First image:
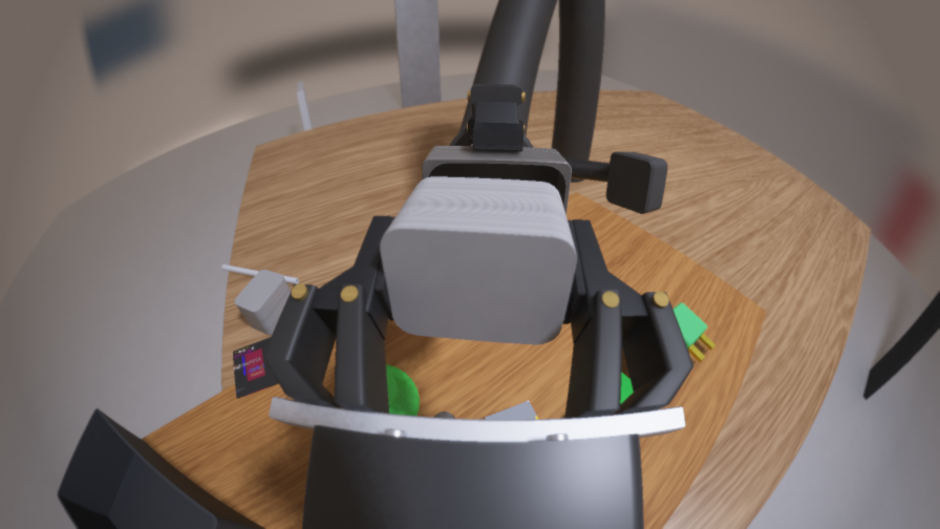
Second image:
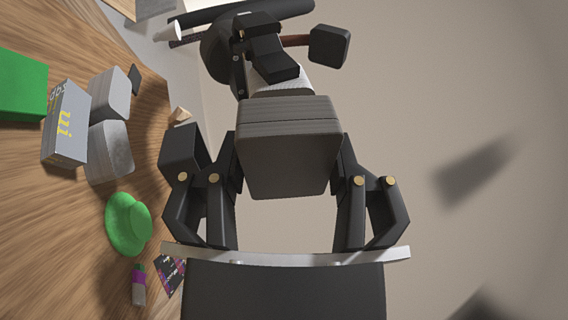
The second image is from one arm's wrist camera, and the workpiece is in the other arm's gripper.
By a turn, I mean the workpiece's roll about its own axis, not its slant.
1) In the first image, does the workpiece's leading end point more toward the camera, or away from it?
Away
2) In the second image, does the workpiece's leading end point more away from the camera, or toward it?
Toward
